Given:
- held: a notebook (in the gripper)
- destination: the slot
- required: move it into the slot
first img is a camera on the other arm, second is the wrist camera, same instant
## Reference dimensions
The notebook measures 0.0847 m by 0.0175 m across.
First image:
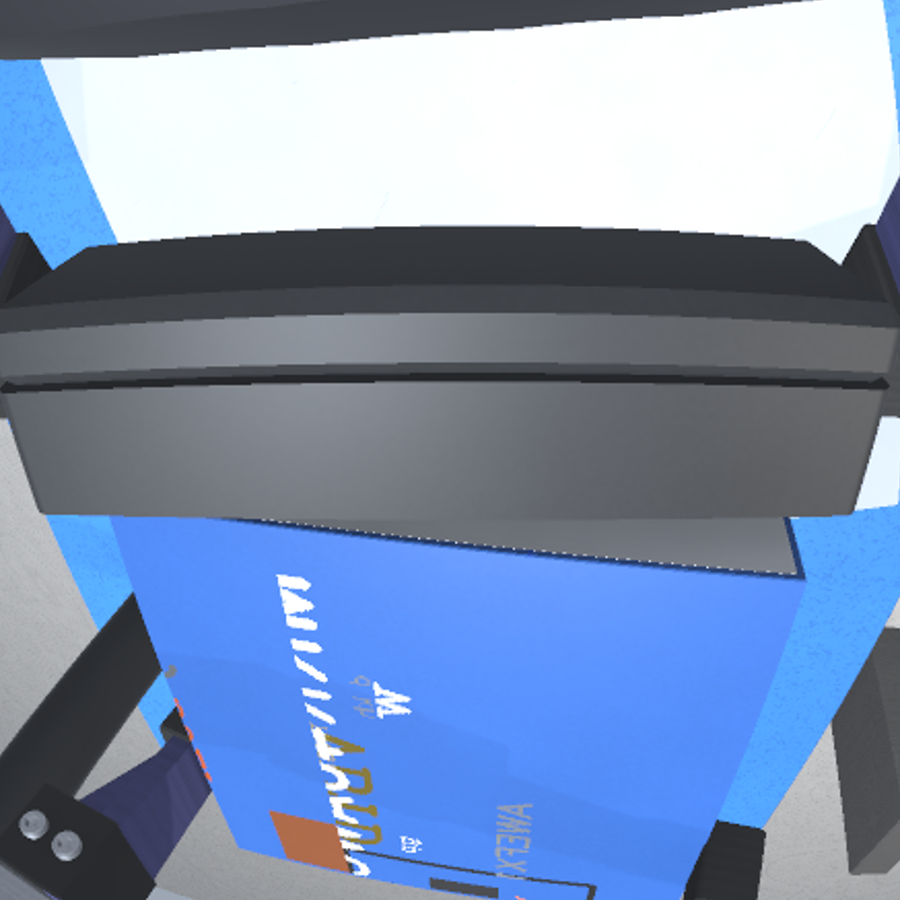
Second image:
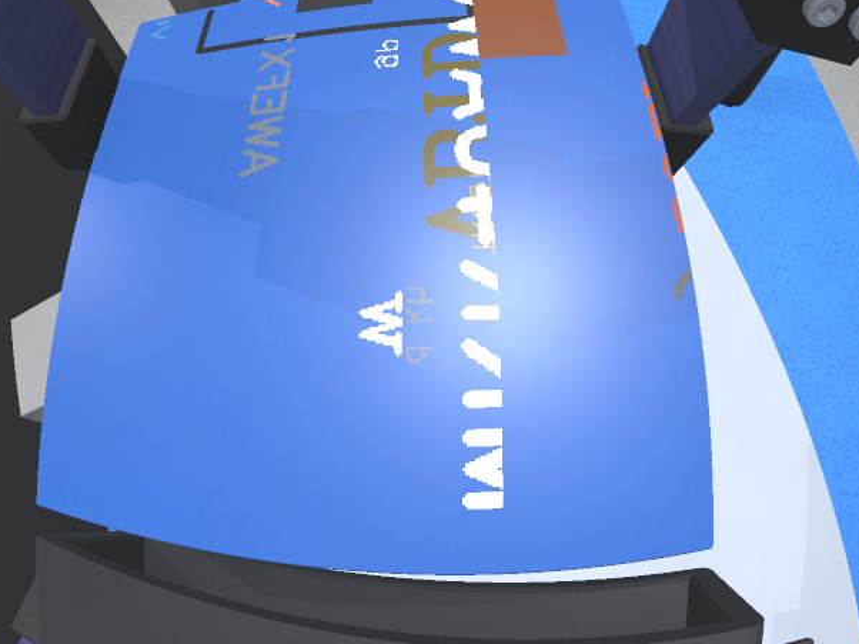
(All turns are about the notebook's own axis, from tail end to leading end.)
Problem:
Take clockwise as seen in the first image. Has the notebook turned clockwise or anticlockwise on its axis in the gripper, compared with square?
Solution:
anticlockwise

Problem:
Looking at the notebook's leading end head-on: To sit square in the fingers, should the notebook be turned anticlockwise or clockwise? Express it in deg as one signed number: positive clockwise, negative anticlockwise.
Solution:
9.8

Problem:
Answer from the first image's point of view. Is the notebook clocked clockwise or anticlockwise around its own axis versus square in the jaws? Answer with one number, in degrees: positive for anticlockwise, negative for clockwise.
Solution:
9.8

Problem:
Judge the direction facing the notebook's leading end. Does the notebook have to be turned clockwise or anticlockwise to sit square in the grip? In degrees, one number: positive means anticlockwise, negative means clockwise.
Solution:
-9.8
